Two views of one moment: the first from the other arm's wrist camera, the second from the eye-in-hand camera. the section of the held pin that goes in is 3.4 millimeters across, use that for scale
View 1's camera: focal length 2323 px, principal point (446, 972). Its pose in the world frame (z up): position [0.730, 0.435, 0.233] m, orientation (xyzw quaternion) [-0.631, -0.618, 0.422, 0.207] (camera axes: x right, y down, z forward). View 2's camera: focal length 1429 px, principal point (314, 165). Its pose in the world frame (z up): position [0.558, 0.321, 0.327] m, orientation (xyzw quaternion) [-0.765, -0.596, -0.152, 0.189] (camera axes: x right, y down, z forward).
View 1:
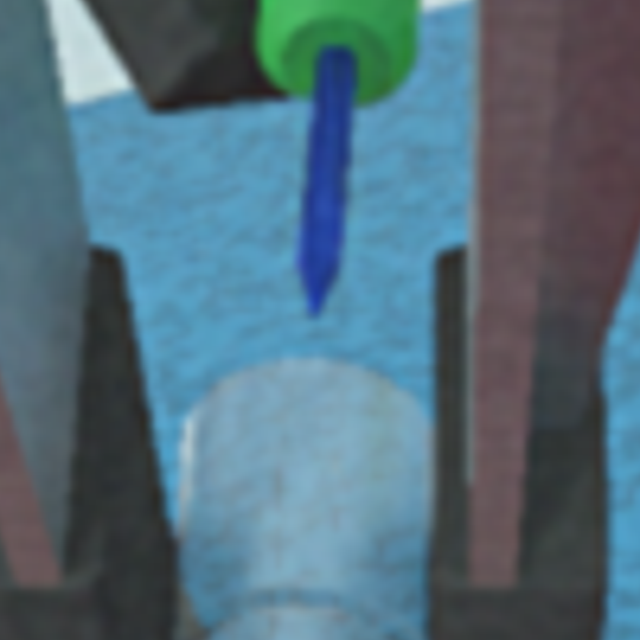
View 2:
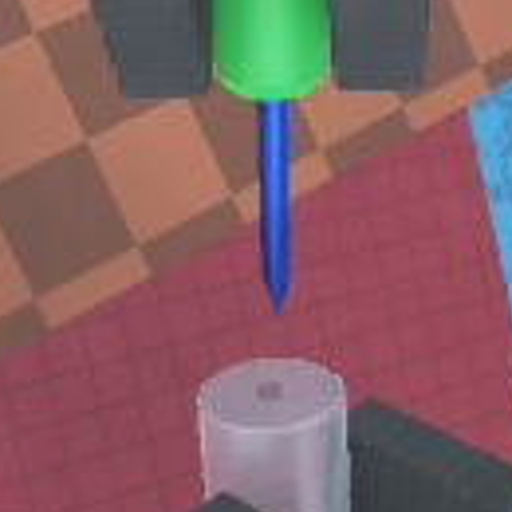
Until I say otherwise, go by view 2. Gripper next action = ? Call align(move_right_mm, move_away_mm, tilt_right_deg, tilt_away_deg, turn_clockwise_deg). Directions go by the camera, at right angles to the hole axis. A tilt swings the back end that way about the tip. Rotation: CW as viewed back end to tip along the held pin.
align(-1.3, 1.3, -2, -1, 0)

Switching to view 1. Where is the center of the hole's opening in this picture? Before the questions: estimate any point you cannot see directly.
(310, 446)

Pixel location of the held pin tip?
(314, 316)

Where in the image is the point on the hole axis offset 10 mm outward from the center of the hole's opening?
(315, 341)

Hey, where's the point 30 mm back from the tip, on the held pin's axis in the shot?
(339, 33)

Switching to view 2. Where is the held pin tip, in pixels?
(277, 314)

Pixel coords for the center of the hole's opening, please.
(270, 391)

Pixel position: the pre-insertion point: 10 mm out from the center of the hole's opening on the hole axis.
(266, 314)

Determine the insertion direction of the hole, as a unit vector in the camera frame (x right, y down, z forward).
[0.05, 0.94, 0.35]

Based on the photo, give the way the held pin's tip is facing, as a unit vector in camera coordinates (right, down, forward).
[0.01, 0.94, 0.33]

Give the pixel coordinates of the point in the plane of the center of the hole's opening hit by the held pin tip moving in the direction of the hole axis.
(282, 395)

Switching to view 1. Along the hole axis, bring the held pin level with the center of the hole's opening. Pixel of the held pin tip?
(309, 427)

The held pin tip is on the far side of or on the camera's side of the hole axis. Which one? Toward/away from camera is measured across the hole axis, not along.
Camera's side

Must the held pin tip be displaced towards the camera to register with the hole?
No
